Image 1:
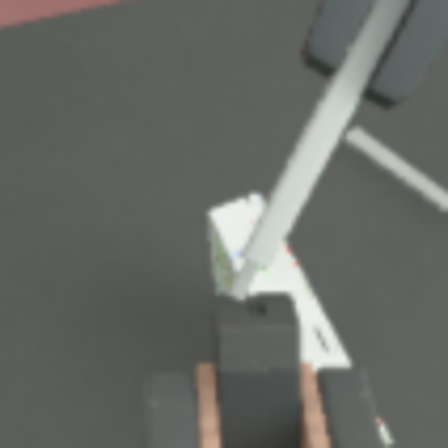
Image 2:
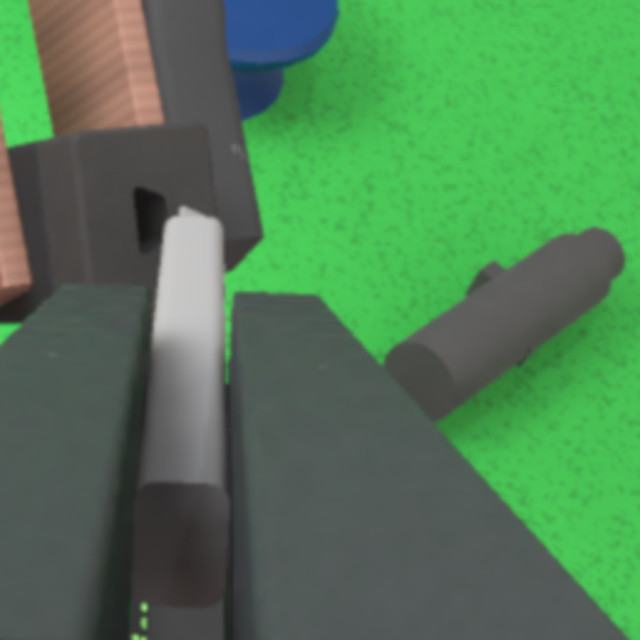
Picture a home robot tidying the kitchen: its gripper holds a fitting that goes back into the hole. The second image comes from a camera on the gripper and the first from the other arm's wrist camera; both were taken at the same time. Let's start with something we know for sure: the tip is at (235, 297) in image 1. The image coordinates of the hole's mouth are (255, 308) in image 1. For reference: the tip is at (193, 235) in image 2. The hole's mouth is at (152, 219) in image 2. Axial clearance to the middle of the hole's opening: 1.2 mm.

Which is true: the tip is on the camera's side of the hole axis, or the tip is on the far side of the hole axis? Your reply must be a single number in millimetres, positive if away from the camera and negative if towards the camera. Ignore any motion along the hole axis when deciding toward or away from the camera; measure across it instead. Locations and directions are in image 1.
1.4

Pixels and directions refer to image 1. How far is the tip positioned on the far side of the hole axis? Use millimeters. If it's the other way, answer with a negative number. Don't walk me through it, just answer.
1.4

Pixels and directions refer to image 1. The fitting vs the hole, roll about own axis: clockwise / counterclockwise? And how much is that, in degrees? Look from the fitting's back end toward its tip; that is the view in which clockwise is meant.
5° clockwise

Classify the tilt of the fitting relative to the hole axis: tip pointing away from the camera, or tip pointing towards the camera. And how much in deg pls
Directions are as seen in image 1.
21° towards

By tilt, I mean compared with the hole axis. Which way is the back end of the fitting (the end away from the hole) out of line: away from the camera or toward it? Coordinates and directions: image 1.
Away from the camera

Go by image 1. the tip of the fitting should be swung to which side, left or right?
right
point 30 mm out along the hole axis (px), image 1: (252, 84)
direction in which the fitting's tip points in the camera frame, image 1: [-0.47, 0.88, 0.02]
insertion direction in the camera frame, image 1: [0.02, 0.93, 0.38]
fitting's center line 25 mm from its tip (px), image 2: (188, 353)
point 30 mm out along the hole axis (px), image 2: (375, 190)
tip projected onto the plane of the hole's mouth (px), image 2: (185, 236)
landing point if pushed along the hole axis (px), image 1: (235, 305)
